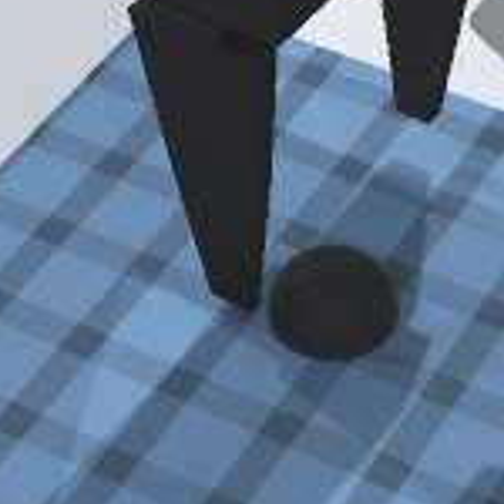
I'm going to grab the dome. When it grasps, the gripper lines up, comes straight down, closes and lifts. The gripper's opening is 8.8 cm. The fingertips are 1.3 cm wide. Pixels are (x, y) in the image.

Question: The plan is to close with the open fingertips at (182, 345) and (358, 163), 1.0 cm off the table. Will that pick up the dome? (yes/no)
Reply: no
